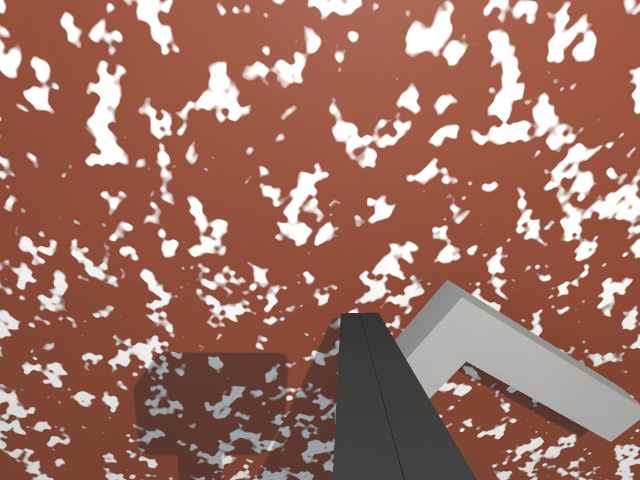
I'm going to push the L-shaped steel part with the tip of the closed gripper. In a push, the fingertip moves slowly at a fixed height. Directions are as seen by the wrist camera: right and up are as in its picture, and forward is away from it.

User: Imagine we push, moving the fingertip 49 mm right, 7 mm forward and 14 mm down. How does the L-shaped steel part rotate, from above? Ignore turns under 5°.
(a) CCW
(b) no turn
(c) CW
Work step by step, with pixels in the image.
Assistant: The push goes from (358, 321) to (475, 350).
In the image, it goes mostly right.
The center of mass is at (483, 373). Projected to the push's height, it's at (486, 377).
The push's line passes above the center of mass.
Pushing right, above the center of mass, turns it clockwise.
Answer: c
